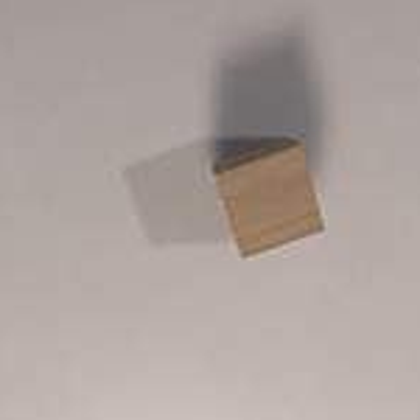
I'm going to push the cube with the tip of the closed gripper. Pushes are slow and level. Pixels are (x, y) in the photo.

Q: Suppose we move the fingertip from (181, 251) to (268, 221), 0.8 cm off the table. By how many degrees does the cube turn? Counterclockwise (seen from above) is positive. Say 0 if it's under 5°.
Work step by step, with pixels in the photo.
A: In the photo, it goes mostly right.
The center of mass is at (266, 196).
The push's line passes below the center of mass.
Pushing right, below the center of mass, turns it counterclockwise.
Answer: 53
